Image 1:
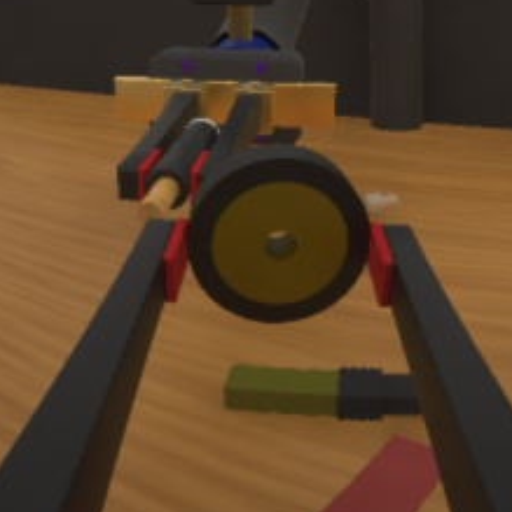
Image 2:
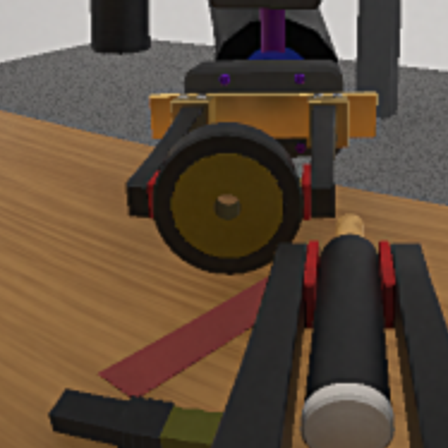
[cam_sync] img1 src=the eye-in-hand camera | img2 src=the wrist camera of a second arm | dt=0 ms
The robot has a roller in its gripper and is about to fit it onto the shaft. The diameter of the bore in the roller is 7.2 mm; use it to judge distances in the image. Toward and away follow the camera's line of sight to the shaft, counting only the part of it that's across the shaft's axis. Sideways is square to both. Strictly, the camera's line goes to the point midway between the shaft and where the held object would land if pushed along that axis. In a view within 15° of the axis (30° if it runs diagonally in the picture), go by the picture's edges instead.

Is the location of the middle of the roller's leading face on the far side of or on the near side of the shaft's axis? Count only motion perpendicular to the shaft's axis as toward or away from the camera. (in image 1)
Near side
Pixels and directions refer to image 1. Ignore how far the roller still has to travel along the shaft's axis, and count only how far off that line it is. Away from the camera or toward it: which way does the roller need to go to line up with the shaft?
away
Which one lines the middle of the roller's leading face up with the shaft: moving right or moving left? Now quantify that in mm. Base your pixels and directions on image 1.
29.1 mm left
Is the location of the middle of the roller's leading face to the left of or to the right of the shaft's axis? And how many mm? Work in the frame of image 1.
29.1 mm right
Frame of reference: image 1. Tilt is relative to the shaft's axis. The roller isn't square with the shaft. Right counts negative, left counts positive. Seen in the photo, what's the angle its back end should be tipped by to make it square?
9°
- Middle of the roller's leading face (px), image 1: (274, 224)
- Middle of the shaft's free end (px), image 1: (149, 214)
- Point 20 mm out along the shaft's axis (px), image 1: (127, 248)
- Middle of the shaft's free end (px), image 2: (349, 226)
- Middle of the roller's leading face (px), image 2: (227, 207)
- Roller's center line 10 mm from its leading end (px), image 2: (228, 194)
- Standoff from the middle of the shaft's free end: 6.5 mm
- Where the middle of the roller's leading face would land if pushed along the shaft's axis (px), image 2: (222, 216)
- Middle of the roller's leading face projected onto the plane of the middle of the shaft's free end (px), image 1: (276, 214)
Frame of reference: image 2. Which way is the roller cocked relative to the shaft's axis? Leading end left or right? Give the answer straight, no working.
Right
